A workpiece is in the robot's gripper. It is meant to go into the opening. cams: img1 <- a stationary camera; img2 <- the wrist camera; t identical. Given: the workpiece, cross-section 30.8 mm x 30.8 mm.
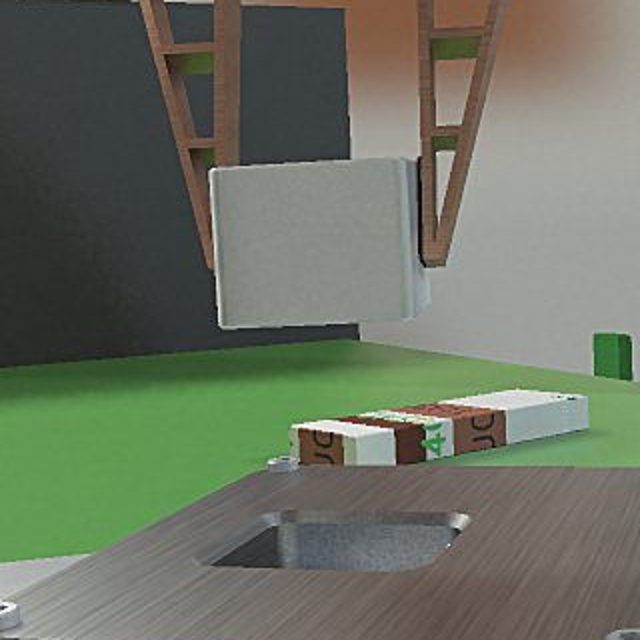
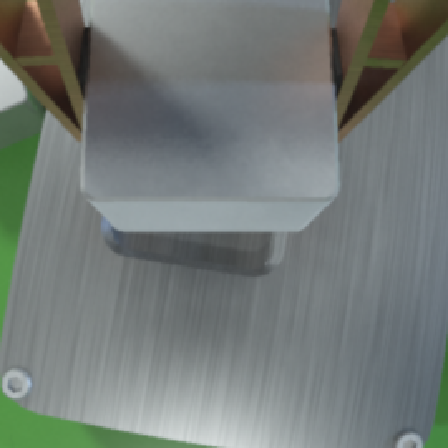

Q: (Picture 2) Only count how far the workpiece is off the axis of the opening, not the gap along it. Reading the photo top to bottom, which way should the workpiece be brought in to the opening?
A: Toward the top
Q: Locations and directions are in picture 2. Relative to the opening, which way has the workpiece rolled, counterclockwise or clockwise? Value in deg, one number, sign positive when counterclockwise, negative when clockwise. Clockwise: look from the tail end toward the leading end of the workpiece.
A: 9
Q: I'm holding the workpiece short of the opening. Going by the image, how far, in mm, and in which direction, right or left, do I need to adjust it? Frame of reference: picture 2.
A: 1.0 mm, left
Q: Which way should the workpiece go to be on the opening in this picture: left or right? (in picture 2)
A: left
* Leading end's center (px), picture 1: (330, 316)
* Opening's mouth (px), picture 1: (337, 537)
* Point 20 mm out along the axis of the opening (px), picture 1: (332, 419)
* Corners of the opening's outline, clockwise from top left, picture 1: (194, 562), (276, 511), (465, 515), (413, 569)
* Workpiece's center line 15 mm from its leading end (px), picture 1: (325, 225)
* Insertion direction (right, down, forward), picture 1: [0.04, 1.00, 0.06]
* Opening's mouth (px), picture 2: (202, 176)
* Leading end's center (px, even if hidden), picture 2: (209, 136)
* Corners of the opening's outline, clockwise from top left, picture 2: (136, 89), (293, 113), (271, 271), (106, 244)
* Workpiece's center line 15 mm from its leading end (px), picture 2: (209, 104)
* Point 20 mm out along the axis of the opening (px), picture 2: (202, 151)
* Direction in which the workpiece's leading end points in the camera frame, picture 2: [0.02, 0.11, 0.99]
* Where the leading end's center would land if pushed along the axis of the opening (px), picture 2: (207, 188)
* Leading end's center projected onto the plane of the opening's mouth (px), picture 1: (341, 541)
